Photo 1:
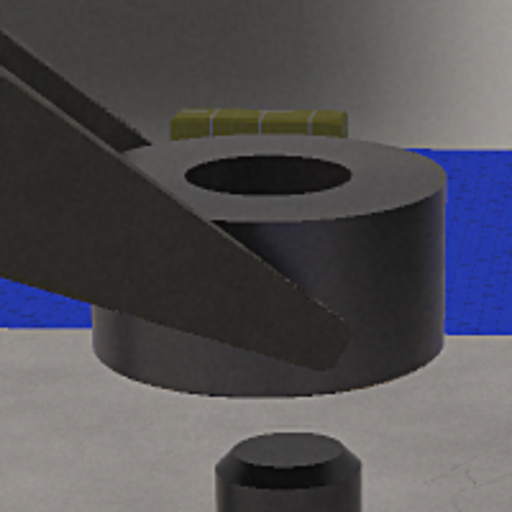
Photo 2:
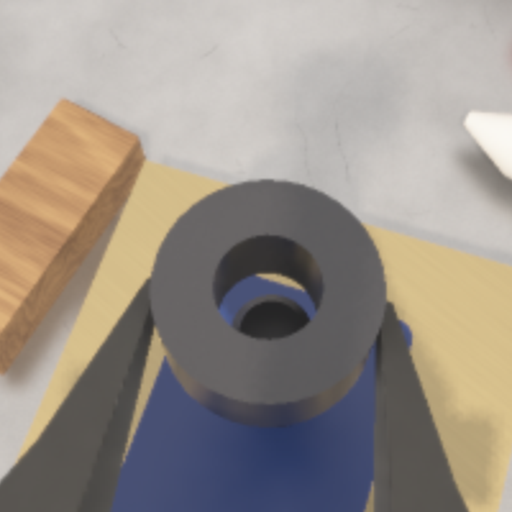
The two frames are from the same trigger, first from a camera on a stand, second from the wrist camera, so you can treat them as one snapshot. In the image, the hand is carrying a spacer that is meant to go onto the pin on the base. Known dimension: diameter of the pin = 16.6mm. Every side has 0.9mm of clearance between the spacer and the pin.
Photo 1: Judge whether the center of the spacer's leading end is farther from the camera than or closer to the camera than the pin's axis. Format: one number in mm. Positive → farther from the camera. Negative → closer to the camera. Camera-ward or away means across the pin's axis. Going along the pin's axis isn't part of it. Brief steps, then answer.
Photo 1: bottom at [270, 341], pin at [288, 449]
Photo 2: bottom at [267, 320], pin at [271, 331]
Let g be the gap along the axis, d the offset away from photo 1's camera, and s the offset to the right in photo 1
s ≈ -1.8 mm
In photo 1 it looks 12.0 mm out along the axis: 0.95 g + 0.31 d = 12.0
In photo 2 it looks -0.5 mm across the axis (right is positive): -0.91 d + 0.42 s = -0.5
Solving: g = 12.7 mm, d = -0.3 mm
So: -0.3
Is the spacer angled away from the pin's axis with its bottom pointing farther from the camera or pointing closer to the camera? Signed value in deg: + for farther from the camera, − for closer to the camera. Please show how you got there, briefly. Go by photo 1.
If it were straight, the spacer would be seen about 74° from end-on
It's seen about 72° from end-on
Its upper end leans 74 - 72 = 2° closer to the camera, so its bottom points farther from the camera
So: 2
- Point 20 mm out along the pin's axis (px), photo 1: [285, 277]
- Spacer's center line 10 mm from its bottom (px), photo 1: [269, 255]
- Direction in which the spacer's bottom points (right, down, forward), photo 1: [-0.03, 0.96, 0.27]
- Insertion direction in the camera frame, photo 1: [-0.02, 0.97, 0.23]
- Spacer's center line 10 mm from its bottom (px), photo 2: [267, 303]
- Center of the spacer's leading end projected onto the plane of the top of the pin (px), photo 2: [269, 340]
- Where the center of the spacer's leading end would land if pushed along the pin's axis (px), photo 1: [272, 450]
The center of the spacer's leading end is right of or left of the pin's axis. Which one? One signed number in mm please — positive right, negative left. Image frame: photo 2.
-0.6
